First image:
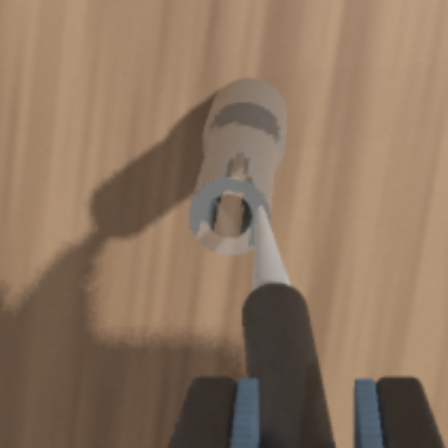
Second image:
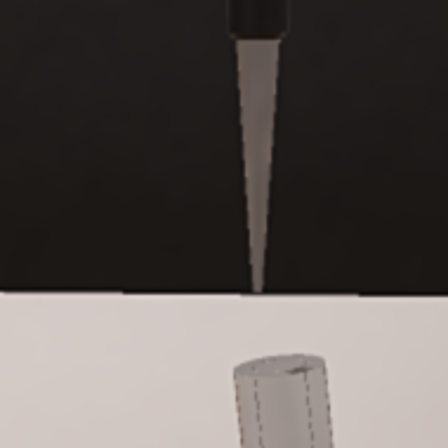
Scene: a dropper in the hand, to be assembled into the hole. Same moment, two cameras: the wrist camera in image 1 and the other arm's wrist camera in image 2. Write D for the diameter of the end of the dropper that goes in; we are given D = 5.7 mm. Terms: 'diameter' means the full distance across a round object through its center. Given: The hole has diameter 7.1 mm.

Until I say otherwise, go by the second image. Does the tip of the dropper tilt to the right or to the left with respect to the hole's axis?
Left
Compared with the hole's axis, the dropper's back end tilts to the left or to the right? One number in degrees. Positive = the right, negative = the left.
6
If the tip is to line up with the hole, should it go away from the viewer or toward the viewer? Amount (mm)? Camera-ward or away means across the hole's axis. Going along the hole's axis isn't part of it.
6.2 mm toward
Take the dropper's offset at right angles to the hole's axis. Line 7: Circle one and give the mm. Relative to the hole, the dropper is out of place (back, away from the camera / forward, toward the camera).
Back, away from the camera, 6.2 mm
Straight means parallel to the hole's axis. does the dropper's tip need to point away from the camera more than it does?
yes
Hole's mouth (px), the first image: [229, 216]
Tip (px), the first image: [259, 209]
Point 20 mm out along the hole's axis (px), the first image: [221, 258]
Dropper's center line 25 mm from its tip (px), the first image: [270, 278]
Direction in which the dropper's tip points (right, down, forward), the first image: [-0.09, -0.32, 0.94]
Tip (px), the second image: [257, 292]
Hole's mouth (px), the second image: [279, 365]
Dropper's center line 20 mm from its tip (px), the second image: [257, 146]
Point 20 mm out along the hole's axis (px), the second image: [264, 221]
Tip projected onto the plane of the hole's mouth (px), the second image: [264, 357]
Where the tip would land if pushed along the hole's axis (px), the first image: [262, 191]
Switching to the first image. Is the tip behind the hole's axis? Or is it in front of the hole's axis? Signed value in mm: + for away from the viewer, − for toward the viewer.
-4.7
